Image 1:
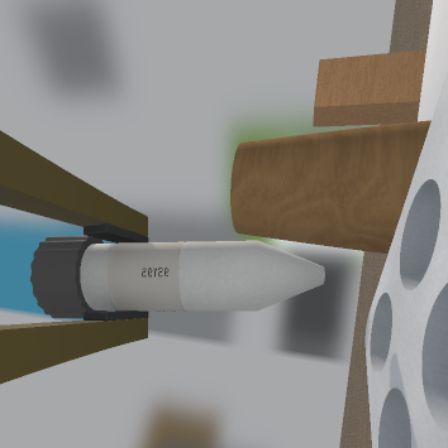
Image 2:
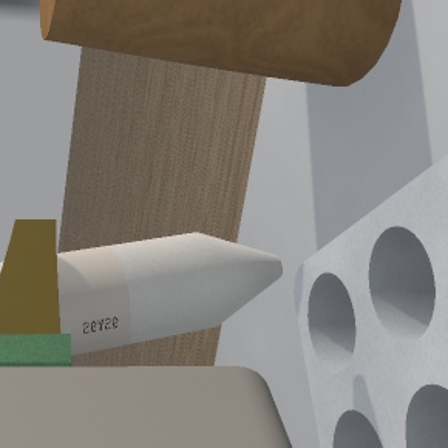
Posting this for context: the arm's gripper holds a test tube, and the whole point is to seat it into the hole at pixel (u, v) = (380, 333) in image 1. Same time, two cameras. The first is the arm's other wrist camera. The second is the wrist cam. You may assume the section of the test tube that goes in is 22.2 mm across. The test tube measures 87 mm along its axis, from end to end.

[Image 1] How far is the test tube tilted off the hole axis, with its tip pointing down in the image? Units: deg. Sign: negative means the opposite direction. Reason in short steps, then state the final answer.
Tip at (322, 275)
50 mm back along its center line: (164, 276)
If it were straight, that would be at (174, 262)
The difference has a component of 16.1 px down in the image
At about 2.94 px/mm, that's 16.1 / 2.94 = 5.5 mm
Its tail end leans asin(5.5 / 50) = 6° that way, so its tip points up in the image
=> -6
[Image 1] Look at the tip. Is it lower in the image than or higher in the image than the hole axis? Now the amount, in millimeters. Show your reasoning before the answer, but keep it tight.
Tip at (322, 275), hole at (380, 333)
Gap along the axis ≈ 18.2 mm
Pushed straight in, it lands at (387, 280)
Its miss has a component of 53.0 px up in the image
Scale that way ≈ 3.37 px/mm
Offset = 53.0 / 3.37 = 15.7 mm
=> Higher, 15.7 mm
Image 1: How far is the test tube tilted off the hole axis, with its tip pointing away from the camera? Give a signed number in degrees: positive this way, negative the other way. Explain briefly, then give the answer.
If it were straight, the test tube would be seen about 87° from end-on
It's seen about 77° from end-on
Its tail end leans 87 - 77 = 10° towards the camera, so its tip points away from the camera
=> 10
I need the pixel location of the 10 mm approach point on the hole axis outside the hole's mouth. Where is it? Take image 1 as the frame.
(344, 328)
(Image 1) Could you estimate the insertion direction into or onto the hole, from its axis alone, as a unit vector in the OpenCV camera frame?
[0.95, 0.11, -0.28]
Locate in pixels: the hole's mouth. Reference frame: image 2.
(330, 321)
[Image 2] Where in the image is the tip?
(276, 266)
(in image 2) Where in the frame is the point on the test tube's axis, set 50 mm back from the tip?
(84, 300)
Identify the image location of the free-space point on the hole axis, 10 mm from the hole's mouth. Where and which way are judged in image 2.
(293, 320)
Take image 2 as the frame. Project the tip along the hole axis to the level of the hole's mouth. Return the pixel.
(344, 268)
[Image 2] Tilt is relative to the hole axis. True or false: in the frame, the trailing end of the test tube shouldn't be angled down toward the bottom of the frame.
True
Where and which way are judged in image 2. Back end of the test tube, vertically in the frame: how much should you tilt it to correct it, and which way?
11°, up
